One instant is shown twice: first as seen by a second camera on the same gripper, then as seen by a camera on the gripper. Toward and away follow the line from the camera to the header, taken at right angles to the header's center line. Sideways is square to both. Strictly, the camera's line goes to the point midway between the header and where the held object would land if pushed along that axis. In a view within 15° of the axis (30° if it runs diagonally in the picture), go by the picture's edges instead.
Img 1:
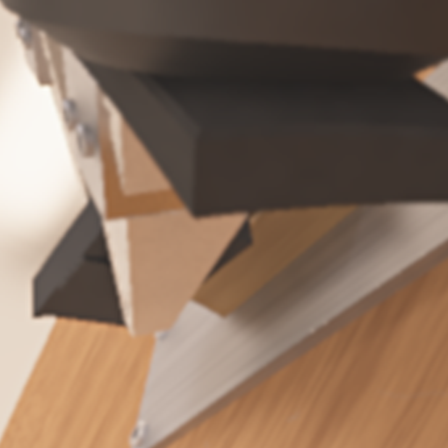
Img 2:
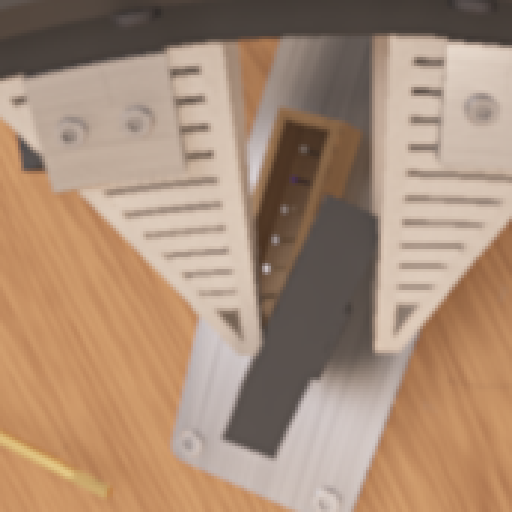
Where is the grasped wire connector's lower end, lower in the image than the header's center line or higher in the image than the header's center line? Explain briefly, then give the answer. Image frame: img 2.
Leading end at (302, 300), header at (276, 224)
Gap along the axis ≈ 3.2 mm
Pushed straight in, it lands at (308, 299)
Its miss has a component of 76.7 px toward the bottom of the picture
Scale that way ≈ 5.34 px/mm
Offset = 76.7 / 5.34 = 14.4 mm
Answer: lower
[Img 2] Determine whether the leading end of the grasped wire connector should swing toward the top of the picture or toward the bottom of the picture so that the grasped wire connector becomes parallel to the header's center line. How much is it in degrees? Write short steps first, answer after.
Leading end at (302, 300)
20 mm back along its center line: (300, 325)
If it were straight, that would be at (256, 309)
The difference has a component of 17.2 px toward the bottom of the picture
At about 6.44 px/mm, that's 17.2 / 6.44 = 2.7 mm
Its rear end leans asin(2.7 / 20) = 8° that way, so its leading end points toward the top of the picture
Answer: down, 8°
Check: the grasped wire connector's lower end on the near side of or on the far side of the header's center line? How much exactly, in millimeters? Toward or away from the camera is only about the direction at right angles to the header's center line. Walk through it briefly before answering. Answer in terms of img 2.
Img 2: leading end at (302, 300), header at (276, 224)
Img 1: leading end at (190, 272), header at (243, 214)
Let g be the gap along the axis, d the offset away from img 2's camera, and s the offset downward in img 2
s ≈ 14.4 mm
In img 2 it looks -5.7 mm out along the axis: 0.38 g + 0.91 d - 0.13 s = -5.7
In img 1 it looks 2.6 mm out along the axis: 0.95 g + 0.29 d + 0.08 s = 2.6
Solving: g = 3.2 mm, d = -5.6 mm
Answer: near side, 5.6 mm
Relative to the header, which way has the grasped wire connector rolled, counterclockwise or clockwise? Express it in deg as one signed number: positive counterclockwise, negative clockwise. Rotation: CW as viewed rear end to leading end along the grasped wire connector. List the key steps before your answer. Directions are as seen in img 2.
Across its leading end, its midline runs from (280, 291) to (324, 310)
Matched to the header, that would run from (279, 294) to (325, 307)
So it's rolled about 7° clockwise
Answer: -7
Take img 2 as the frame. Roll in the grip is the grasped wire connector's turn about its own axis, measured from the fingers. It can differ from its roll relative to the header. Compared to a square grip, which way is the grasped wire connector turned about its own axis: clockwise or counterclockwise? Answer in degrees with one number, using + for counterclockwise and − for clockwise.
-26
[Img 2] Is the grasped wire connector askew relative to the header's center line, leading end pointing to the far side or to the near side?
far side
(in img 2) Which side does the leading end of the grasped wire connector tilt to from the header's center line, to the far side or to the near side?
far side
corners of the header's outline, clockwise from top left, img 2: (285, 118), (330, 129), (269, 330), (228, 315)
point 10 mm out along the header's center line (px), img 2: (254, 222)
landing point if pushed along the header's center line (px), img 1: (204, 280)
